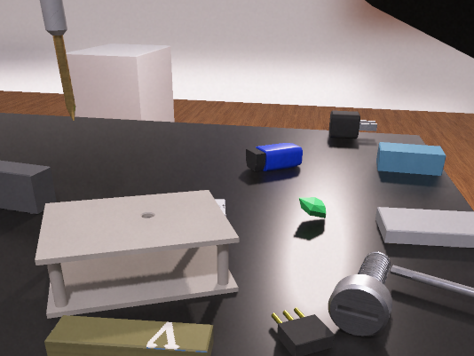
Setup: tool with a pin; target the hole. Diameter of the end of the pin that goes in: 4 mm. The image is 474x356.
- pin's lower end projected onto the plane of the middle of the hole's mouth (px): (85, 201)

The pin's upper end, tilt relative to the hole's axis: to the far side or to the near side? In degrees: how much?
near side, 2°

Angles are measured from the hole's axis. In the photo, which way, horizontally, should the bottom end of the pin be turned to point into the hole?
Left
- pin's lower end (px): (73, 120)
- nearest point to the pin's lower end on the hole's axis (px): (140, 130)
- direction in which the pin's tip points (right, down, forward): [0.01, 0.86, 0.50]
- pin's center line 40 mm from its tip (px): (54, 19)
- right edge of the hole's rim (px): (153, 214)

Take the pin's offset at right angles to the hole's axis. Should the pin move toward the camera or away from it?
toward
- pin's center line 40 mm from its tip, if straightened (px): (58, 19)
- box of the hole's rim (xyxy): [141, 212, 154, 217]
